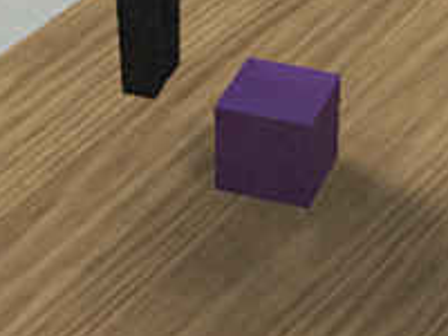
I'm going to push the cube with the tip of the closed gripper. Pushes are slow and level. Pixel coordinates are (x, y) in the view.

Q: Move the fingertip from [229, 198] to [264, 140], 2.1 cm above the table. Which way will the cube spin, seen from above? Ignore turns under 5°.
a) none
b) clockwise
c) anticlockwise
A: a
